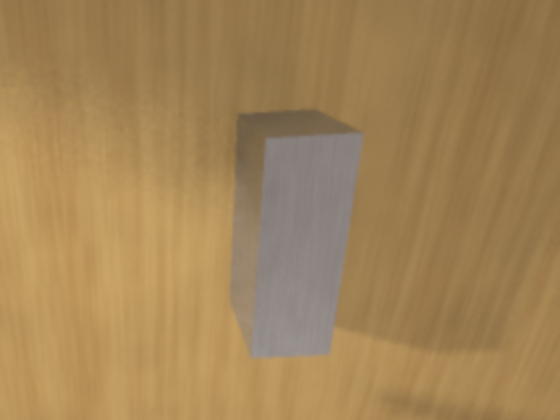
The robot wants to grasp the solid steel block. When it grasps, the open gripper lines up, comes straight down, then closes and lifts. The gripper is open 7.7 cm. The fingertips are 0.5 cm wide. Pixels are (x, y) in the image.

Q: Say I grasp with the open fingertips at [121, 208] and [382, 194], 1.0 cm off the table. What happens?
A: It's held firmly, and lifts cleanly.
